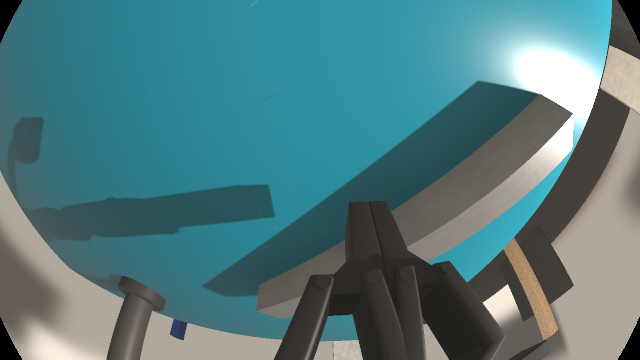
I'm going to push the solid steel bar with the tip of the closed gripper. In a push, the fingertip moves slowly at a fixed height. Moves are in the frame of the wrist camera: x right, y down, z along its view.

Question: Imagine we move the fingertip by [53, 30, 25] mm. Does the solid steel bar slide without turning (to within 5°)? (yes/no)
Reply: no

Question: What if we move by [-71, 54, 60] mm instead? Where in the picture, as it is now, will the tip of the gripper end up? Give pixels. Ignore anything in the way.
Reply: [255, 271]

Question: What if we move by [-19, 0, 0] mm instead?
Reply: [322, 220]

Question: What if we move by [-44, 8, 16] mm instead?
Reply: [275, 228]

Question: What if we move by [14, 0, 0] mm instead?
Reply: [393, 218]

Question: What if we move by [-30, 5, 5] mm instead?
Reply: [298, 229]

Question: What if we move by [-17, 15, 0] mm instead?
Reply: [327, 252]
